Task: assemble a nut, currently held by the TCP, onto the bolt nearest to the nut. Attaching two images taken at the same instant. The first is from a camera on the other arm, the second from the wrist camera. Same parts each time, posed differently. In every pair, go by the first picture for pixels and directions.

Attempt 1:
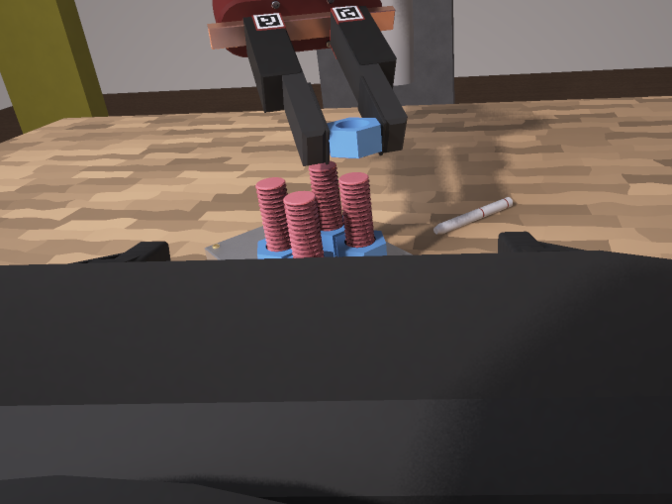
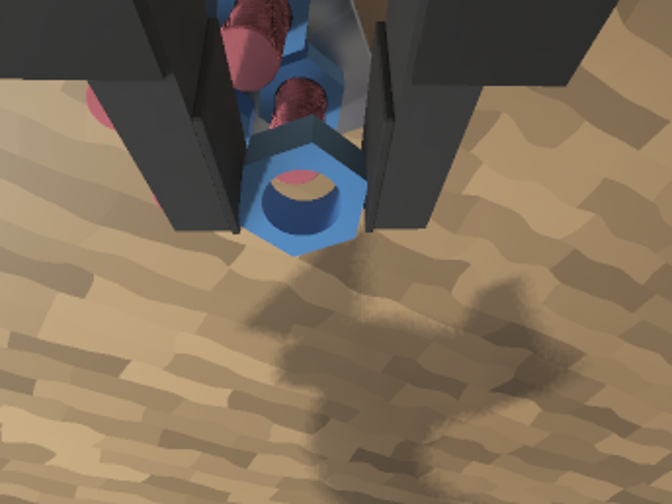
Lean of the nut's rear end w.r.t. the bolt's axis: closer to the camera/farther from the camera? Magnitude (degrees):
Farther, 1°
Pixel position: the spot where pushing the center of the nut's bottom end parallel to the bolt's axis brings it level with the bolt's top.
[357, 173]

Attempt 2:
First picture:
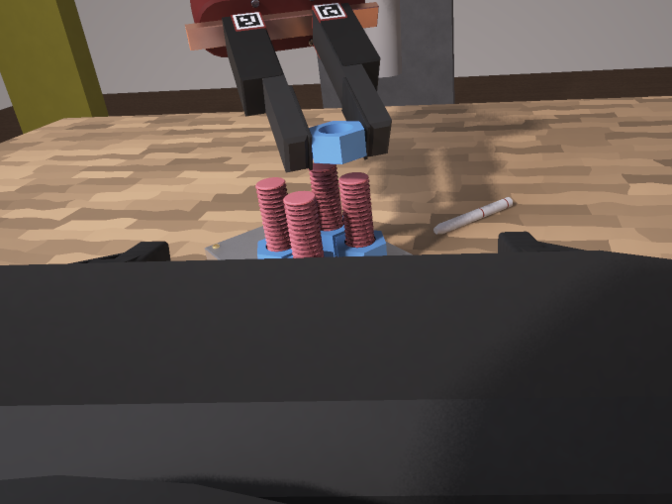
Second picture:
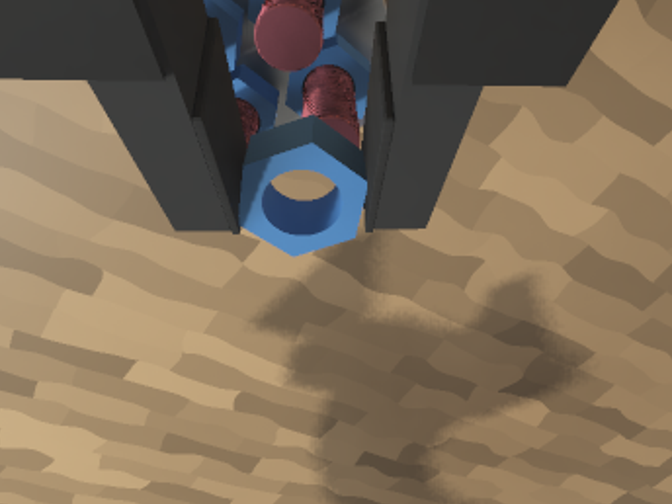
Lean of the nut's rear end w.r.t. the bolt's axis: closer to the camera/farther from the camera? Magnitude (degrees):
0°
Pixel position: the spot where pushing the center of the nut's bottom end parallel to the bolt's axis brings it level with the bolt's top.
[341, 179]

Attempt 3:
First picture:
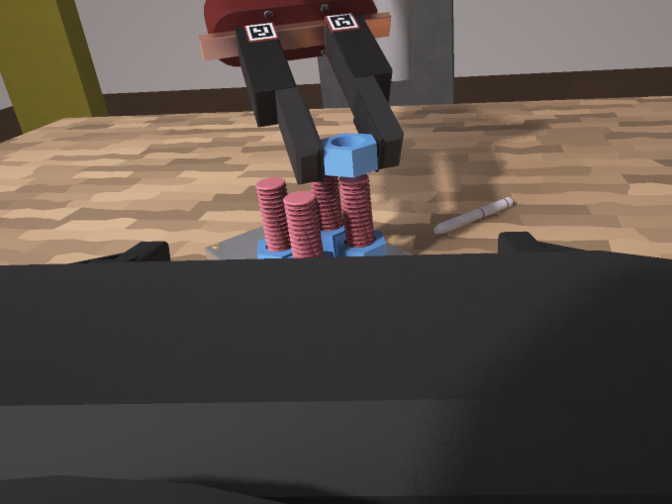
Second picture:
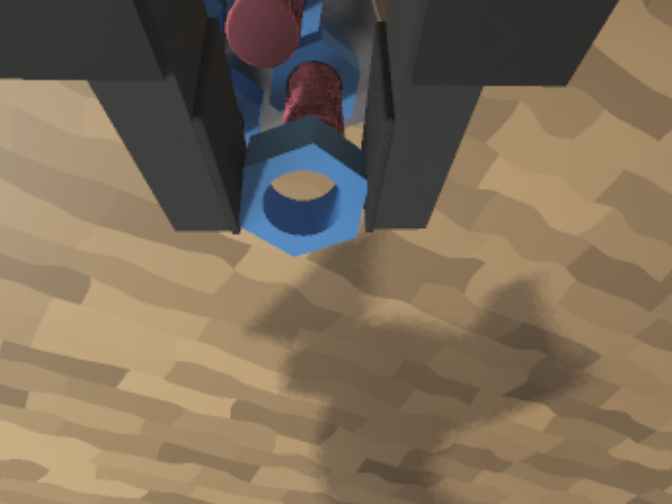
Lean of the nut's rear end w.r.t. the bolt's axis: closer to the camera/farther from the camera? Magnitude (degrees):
0°
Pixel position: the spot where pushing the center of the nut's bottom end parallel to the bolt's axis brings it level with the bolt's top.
[351, 180]

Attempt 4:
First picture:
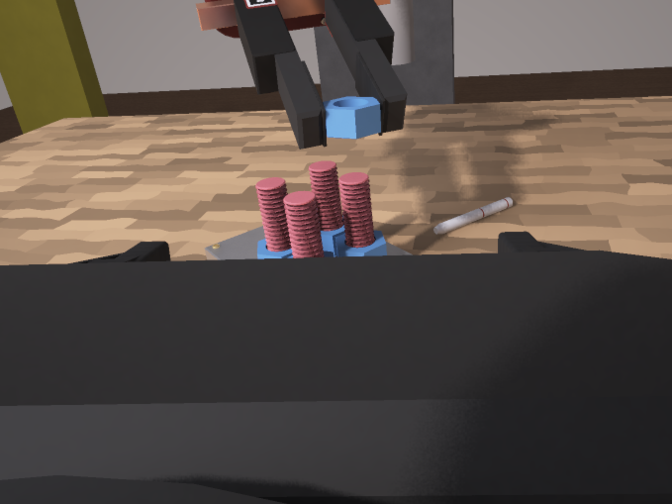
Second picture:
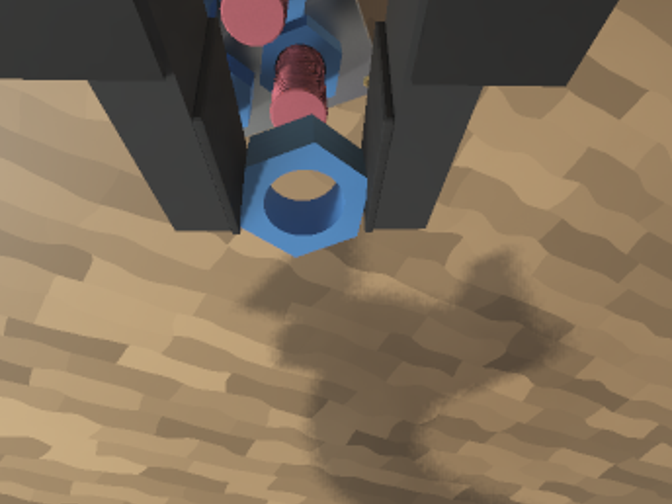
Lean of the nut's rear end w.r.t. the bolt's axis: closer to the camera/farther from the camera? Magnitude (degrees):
0°
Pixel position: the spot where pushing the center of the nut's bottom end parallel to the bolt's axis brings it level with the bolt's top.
[357, 178]

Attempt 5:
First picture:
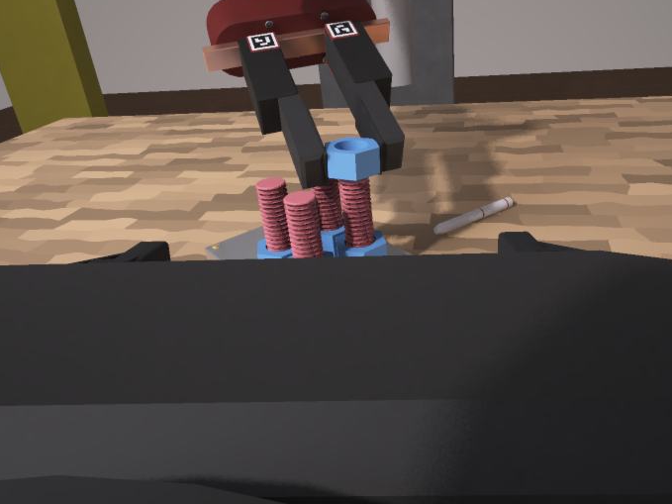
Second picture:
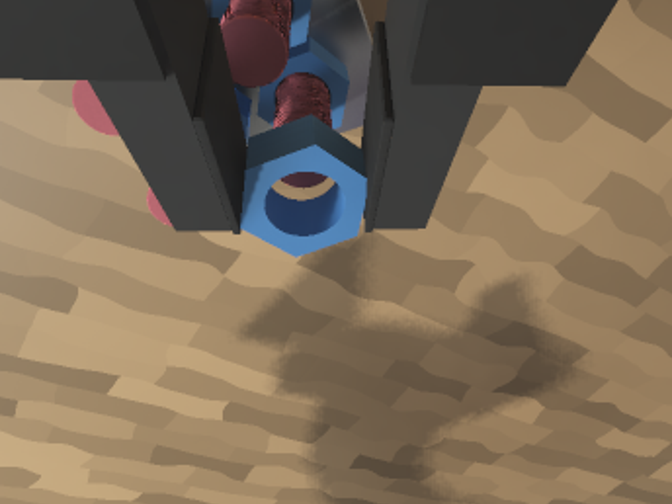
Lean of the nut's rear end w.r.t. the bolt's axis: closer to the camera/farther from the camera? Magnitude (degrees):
0°
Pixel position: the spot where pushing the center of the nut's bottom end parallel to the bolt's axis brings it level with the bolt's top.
[353, 177]

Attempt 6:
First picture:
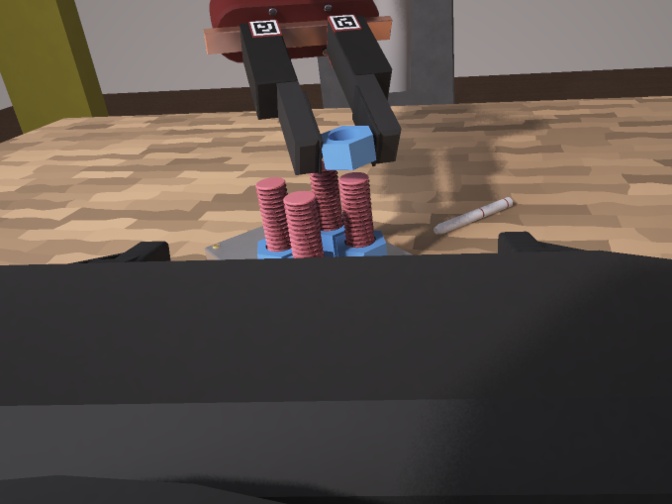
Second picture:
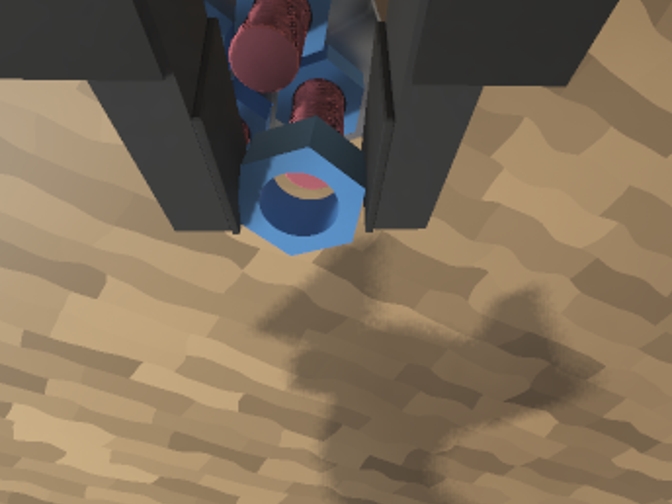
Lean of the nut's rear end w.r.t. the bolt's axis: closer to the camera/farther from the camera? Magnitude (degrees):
Closer, 2°
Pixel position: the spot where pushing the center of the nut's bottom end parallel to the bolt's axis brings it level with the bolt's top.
[350, 175]
